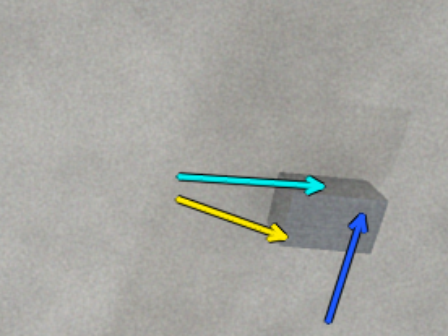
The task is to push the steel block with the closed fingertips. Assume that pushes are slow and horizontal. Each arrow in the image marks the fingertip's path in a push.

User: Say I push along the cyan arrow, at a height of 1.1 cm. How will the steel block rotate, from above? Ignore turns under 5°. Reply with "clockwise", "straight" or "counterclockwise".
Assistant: clockwise
